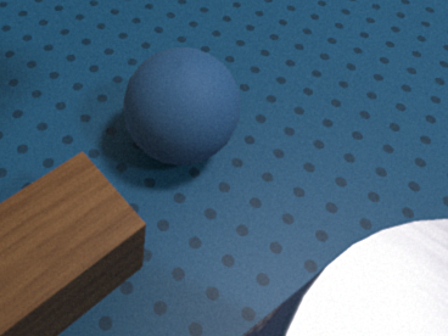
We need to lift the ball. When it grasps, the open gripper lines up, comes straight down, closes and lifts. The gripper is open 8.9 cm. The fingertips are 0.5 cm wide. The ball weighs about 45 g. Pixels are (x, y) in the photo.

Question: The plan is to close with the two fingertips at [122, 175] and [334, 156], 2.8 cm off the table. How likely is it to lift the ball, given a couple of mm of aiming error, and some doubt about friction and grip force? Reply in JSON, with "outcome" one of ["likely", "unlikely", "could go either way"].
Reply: {"outcome": "unlikely"}
